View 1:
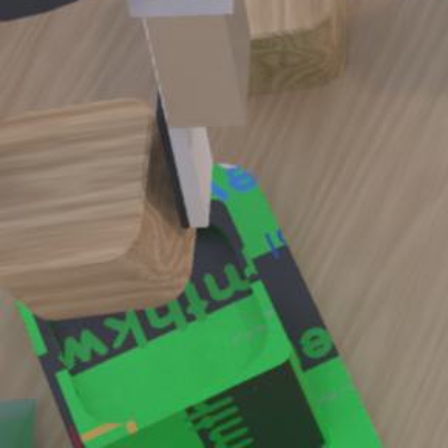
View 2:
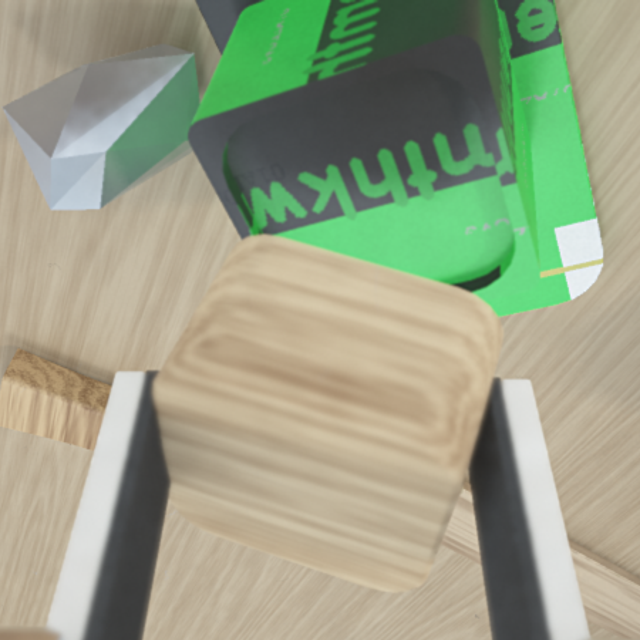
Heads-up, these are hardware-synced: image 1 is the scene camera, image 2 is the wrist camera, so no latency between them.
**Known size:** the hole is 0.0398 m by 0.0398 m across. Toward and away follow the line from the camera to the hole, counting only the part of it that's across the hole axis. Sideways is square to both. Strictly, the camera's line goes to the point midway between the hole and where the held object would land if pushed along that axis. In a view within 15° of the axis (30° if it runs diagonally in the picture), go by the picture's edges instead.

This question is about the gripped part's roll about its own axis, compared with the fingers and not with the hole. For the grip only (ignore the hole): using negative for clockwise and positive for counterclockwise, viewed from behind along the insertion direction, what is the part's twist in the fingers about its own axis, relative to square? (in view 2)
-3°
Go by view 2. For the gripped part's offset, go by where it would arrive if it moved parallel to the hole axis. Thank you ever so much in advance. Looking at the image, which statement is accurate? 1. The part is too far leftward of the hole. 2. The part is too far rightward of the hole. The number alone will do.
2
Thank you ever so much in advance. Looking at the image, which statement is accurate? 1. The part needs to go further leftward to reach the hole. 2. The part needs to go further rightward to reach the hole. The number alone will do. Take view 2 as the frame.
1
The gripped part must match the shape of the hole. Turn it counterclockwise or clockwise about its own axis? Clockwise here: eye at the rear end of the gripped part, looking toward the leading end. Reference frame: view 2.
Counterclockwise
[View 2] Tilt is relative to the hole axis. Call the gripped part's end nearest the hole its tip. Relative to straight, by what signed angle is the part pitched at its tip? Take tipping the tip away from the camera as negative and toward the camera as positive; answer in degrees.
+6°
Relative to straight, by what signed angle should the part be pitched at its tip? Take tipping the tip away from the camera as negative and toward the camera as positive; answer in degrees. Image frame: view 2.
-6°
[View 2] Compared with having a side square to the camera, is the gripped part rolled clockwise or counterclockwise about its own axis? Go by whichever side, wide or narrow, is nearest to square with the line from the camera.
Counterclockwise
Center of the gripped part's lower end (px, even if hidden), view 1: (117, 234)
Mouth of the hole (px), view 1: (156, 319)
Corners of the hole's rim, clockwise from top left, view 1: (33, 287), (214, 206), (281, 352), (94, 439)
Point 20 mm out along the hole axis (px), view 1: (130, 269)
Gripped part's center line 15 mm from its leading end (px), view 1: (80, 201)
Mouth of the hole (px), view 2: (371, 211)
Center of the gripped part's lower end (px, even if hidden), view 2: (354, 355)
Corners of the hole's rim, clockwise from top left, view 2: (200, 135), (463, 49), (527, 280), (303, 330)
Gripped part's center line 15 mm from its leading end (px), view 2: (317, 445)
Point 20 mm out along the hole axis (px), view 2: (358, 293)
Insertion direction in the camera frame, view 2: [0.13, -0.73, 0.67]
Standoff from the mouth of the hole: 0.0329 m
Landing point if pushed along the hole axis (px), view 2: (376, 210)
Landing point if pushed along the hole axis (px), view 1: (159, 318)
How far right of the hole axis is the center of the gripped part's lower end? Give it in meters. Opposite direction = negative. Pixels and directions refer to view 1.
+0.0008
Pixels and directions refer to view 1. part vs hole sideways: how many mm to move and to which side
0.8 mm, left
